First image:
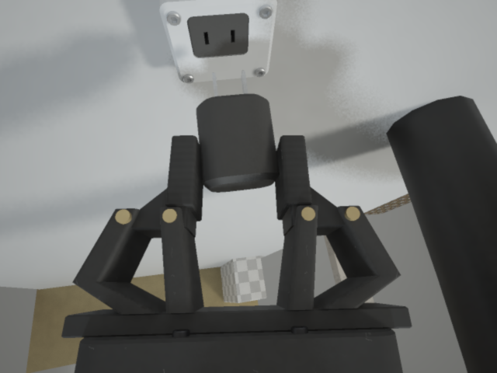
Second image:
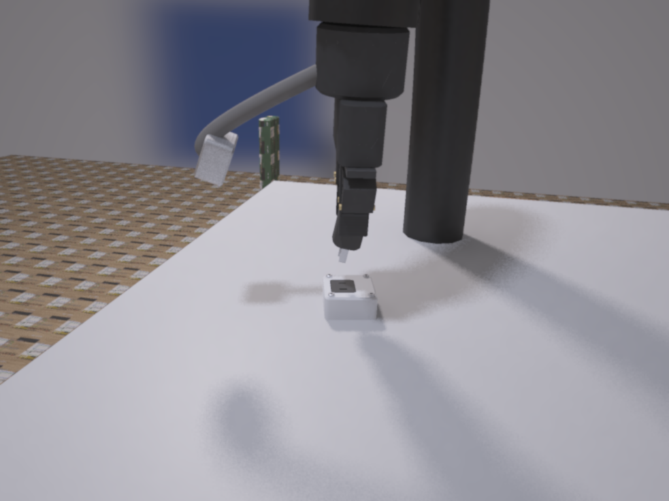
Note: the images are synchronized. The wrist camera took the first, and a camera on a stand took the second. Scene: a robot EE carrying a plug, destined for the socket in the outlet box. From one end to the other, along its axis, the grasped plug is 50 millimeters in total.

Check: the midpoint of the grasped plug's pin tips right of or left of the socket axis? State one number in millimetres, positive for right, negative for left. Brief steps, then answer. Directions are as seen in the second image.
Leading end at (341, 259), socket at (342, 286)
Gap along the axis ≈ 25.4 mm
Pushed straight in, it lands at (340, 285)
Its miss has a component of 2.3 px left
Scale that way ≈ 1.1 px/mm
Offset = 2.3 / 1.1 = 2.1 mm
Final answer: -2.1
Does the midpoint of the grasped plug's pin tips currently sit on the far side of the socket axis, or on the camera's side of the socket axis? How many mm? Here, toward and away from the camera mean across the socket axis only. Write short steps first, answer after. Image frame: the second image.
The second image: leading end at (341, 259), socket at (342, 286)
The first image: leading end at (228, 75), socket at (219, 37)
Let g be the gap along the axis, d the offset away from the second image's camera, and s the offset to the right in the second image
s ≈ -2.1 mm
In the second image it looks 23.6 mm out along the axis: 0.91 g + 0.42 d = 23.6
In the first image it looks 1.5 mm across the axis (right is positive): 0.99 d - 0.14 s = 1.5
Solving: g = 25.4 mm, d = 1.2 mm
Final answer: Far side, 1.2 mm
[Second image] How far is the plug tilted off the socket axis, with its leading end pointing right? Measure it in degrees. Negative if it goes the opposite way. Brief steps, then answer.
Leading end at (341, 259)
20 mm back along its center line: (346, 239)
If it were straight, that would be at (342, 238)
The difference has a component of 4.5 px right
At about 1.14 px/mm, that's 4.5 / 1.14 = 3.9 mm
Its tail end leans asin(3.9 / 20) = 11° that way, so its leading end points left
Final answer: -11
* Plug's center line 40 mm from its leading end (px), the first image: (239, 163)
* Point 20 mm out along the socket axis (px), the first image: (224, 69)
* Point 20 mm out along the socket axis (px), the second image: (343, 265)
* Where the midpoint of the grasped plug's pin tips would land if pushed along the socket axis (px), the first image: (222, 33)
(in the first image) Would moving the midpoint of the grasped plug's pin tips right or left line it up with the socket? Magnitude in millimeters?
Left, 1.5 mm
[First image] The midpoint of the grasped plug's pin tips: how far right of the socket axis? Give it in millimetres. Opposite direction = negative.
1.5
